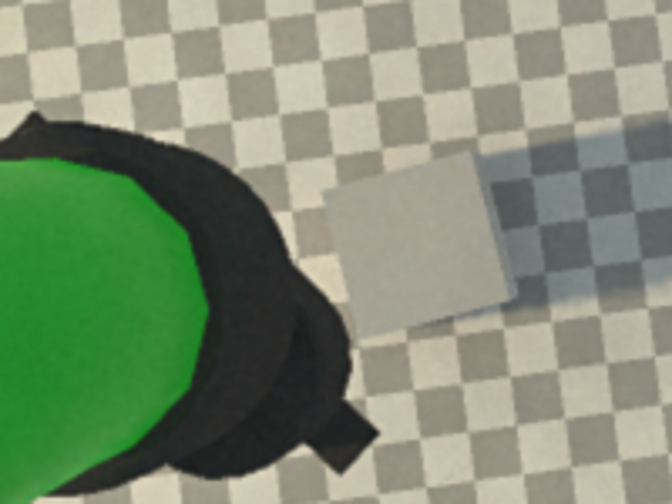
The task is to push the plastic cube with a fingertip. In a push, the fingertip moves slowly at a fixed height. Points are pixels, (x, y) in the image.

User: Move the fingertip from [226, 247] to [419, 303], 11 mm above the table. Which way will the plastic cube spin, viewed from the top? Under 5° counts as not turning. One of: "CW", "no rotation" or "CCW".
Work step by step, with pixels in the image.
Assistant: In the image, it goes mostly right.
The center of mass is at [422, 244].
The push's line passes below the center of mass.
Pushing right, below the center of mass, turns it counterclockwise.
Answer: CCW
